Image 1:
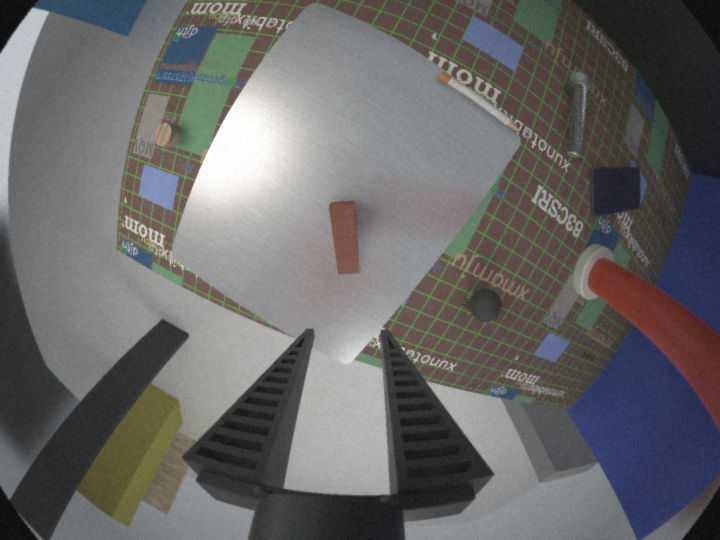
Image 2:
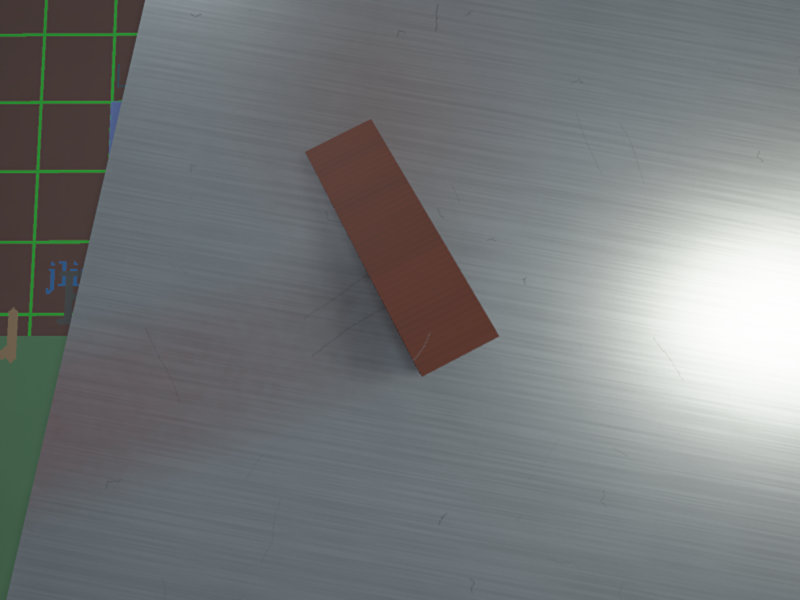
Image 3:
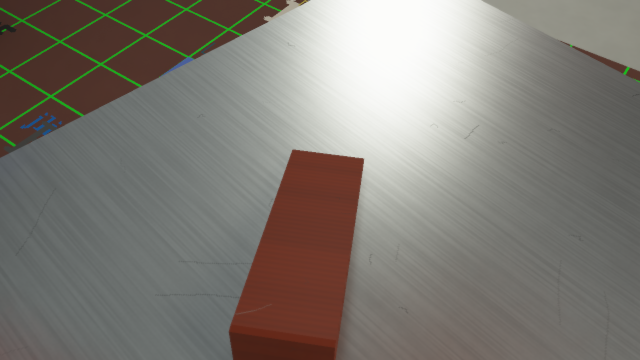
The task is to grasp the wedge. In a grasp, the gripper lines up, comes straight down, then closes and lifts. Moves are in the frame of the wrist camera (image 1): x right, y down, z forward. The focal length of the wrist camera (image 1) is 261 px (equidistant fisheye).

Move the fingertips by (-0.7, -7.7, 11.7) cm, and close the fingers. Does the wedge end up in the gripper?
No

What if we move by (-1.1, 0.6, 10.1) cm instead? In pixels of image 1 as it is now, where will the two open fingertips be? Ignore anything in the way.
(321, 314) and (361, 314)

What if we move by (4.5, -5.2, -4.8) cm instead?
(402, 236) and (489, 238)
